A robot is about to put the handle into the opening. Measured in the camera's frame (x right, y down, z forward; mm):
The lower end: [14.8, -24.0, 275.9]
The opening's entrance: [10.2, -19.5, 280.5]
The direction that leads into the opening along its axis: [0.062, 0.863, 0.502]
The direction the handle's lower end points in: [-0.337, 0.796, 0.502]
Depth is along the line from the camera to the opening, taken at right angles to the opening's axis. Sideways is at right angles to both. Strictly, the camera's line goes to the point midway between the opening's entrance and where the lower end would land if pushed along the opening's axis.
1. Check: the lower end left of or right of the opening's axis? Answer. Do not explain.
right
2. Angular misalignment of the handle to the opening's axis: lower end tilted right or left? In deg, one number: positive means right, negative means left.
-23
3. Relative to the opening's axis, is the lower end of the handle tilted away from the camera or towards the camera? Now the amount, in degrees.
2° away
